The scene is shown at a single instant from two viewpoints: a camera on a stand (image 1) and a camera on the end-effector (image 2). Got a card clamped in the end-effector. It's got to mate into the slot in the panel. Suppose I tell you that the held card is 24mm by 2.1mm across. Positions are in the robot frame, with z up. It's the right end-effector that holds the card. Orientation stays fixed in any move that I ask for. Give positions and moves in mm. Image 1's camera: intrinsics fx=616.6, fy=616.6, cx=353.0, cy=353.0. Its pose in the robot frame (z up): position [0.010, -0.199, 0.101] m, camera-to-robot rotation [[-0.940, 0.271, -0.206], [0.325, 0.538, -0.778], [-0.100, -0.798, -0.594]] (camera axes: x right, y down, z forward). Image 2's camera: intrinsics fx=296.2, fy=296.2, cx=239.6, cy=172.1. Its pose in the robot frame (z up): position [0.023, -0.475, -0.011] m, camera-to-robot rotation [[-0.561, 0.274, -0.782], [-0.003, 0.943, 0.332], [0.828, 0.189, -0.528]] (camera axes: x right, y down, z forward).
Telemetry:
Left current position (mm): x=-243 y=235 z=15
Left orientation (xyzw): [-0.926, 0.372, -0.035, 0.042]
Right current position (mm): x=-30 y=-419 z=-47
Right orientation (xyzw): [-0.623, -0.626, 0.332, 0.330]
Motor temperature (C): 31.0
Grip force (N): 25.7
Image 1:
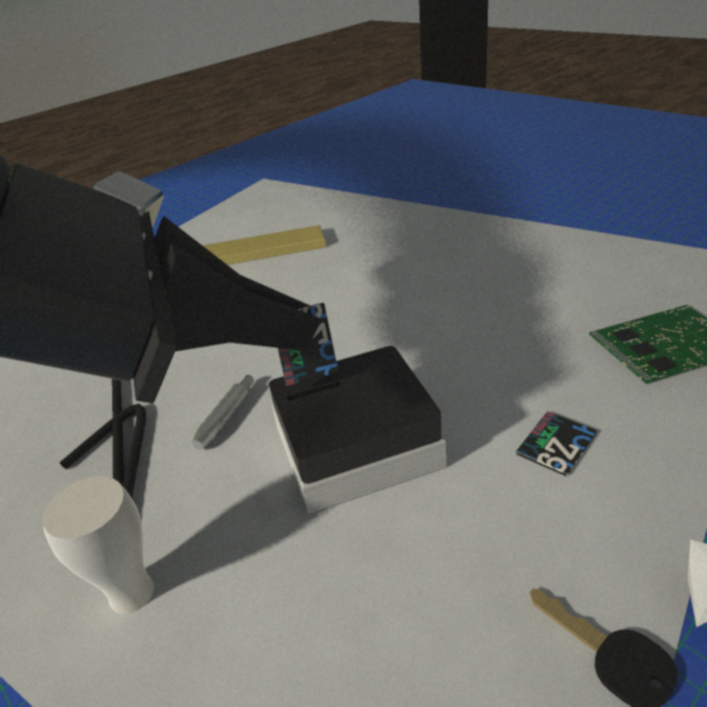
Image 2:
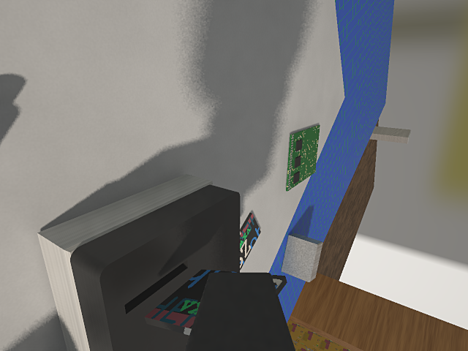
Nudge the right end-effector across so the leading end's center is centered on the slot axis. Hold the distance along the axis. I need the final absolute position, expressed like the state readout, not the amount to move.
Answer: x=-30 y=-419 z=-47
